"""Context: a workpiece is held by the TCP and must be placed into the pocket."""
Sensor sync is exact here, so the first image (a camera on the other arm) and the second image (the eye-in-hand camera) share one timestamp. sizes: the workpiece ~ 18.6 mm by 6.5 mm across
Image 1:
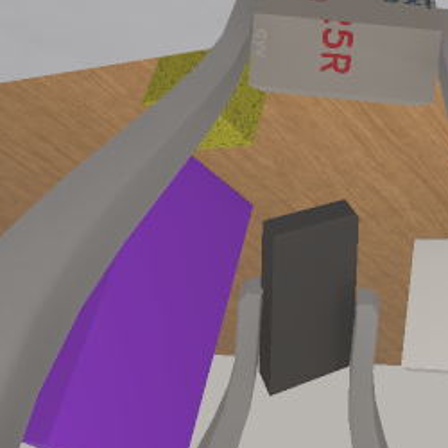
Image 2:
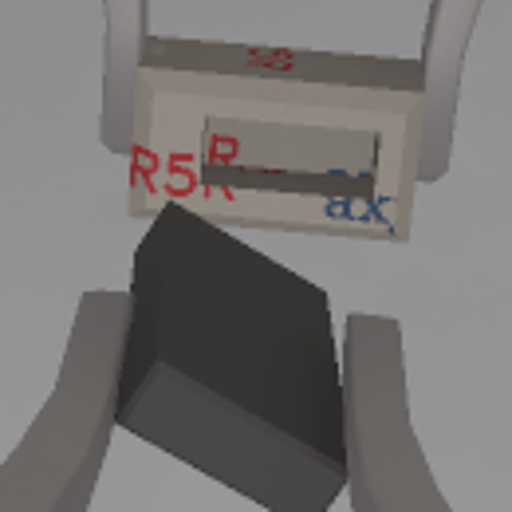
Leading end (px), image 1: [311, 216]
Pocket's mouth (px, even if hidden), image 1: [351, 83]
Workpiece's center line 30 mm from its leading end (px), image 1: [307, 347]
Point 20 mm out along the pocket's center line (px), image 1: [341, 177]
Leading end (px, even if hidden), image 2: [231, 269]
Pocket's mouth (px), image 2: [289, 158]
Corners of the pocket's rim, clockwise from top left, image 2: [204, 116], [380, 132], [373, 200], [199, 184]
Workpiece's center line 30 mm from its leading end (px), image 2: [234, 417]
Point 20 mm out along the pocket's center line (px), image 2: [287, 222]
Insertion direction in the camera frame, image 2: [0.03, -0.24, 0.97]
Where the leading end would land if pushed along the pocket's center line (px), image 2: [242, 165]
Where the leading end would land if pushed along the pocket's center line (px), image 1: [323, 77]
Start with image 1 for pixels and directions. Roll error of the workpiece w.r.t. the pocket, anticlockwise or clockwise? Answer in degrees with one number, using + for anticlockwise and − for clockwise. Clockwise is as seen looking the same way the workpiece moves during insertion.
-28
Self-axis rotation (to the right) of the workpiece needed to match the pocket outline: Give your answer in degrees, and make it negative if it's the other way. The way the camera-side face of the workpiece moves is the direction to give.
-28
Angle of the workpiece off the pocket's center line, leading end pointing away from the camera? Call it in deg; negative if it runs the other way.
0
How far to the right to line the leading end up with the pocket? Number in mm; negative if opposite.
5
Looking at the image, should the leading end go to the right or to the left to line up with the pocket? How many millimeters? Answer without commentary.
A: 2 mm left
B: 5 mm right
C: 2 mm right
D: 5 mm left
B
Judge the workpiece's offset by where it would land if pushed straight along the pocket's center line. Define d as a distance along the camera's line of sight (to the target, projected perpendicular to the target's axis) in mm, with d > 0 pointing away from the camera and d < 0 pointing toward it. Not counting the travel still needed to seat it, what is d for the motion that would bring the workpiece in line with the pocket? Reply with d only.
-1
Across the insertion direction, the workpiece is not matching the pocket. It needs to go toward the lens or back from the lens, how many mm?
Toward the lens, 1 mm.
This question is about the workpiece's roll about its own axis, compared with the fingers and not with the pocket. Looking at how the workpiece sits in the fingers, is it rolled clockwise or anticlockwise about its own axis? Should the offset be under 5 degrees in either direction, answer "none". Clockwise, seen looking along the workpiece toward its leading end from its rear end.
Clockwise
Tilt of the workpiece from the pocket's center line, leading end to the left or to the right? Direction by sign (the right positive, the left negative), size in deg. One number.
-3
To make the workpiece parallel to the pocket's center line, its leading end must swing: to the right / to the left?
Right
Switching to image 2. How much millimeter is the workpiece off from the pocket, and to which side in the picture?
5 mm to the left
